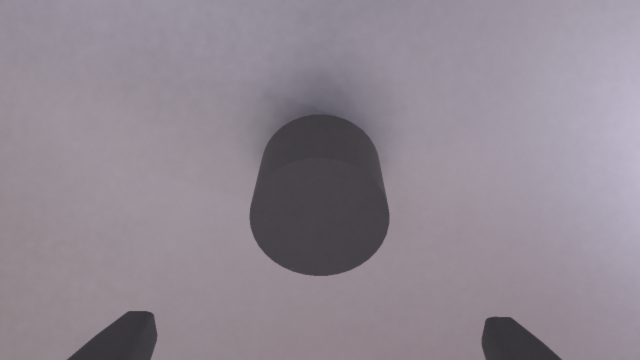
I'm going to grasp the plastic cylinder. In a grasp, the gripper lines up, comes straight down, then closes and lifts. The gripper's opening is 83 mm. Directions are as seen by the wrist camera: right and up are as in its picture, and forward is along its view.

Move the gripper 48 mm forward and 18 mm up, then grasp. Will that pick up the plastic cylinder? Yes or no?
No
